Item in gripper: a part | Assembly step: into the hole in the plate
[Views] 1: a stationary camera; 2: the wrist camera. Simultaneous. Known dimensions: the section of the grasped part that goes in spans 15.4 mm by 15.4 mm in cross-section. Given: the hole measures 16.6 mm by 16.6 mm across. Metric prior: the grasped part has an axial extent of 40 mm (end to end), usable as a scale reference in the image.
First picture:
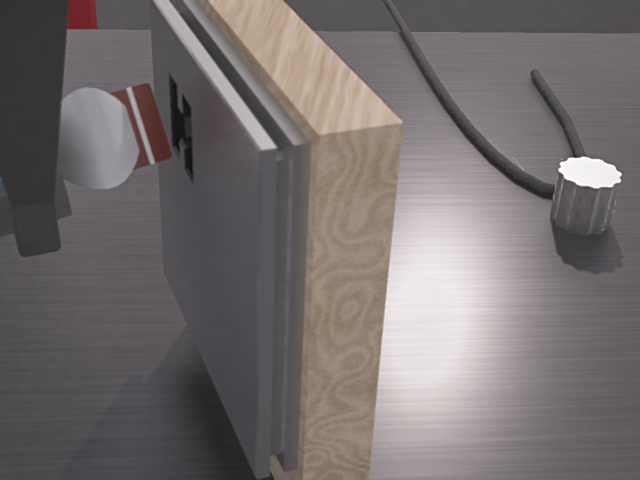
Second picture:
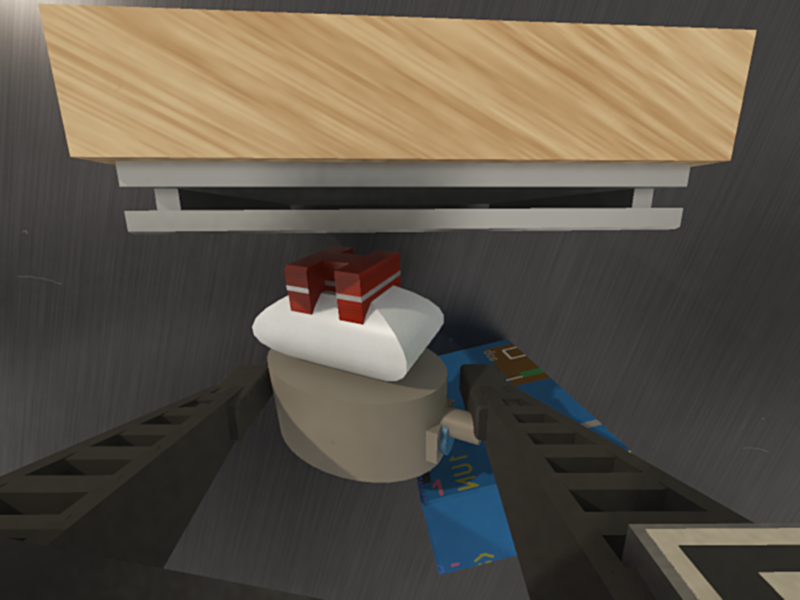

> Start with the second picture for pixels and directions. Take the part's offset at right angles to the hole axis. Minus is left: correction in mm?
-1.0 mm
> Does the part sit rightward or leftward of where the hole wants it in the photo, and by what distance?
Rightward, 1.0 mm
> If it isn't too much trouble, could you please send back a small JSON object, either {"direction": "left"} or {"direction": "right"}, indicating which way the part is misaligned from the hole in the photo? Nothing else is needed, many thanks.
{"direction": "right"}
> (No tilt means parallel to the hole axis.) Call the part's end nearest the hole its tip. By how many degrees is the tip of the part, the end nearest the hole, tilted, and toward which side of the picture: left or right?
2° to the left
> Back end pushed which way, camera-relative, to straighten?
Toward the camera.
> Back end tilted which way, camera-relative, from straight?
Away from the camera.
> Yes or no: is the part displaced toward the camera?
Yes
